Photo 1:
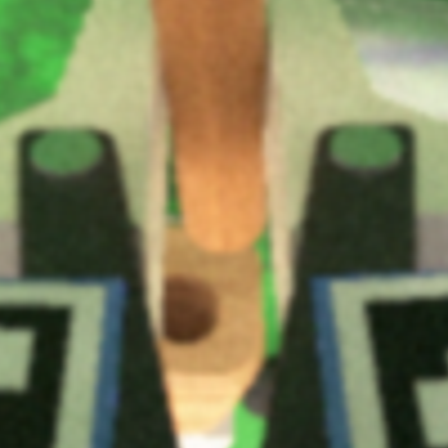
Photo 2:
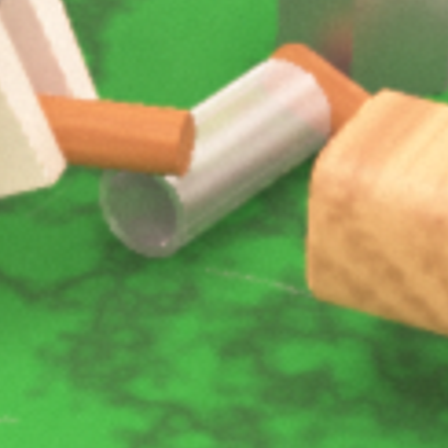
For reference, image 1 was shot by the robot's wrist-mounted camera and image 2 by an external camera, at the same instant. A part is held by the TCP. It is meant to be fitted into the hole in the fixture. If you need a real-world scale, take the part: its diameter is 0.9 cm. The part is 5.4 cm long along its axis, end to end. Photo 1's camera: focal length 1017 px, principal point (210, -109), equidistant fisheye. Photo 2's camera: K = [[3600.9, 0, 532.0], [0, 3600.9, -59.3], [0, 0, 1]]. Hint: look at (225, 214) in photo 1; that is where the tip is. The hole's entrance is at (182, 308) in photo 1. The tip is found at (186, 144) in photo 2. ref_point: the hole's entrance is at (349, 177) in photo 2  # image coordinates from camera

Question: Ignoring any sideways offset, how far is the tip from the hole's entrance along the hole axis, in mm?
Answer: 25 mm

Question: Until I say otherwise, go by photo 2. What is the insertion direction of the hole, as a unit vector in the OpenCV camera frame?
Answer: [0.93, 0.22, -0.30]

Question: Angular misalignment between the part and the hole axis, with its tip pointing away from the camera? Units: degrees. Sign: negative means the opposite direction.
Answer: 7

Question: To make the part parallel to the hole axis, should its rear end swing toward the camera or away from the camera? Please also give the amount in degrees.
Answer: 7 deg away

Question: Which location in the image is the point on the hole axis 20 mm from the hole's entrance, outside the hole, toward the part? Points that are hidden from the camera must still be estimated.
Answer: (212, 141)

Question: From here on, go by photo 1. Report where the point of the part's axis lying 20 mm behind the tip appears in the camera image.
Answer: (217, 120)

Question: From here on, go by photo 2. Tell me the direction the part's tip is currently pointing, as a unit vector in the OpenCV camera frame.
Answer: [0.98, 0.11, -0.16]

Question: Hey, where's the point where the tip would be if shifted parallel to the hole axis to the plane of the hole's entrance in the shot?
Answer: (354, 189)

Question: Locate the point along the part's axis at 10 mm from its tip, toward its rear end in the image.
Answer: (115, 136)

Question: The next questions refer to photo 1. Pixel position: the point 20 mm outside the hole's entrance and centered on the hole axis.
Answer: (201, 253)

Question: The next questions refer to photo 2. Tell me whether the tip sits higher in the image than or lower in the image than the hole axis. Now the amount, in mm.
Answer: 1 mm lower

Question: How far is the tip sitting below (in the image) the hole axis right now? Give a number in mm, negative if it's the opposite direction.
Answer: 1

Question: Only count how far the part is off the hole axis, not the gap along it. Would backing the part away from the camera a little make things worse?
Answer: Yes

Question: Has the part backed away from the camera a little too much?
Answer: Yes

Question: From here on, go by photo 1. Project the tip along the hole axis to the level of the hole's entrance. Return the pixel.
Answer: (197, 288)
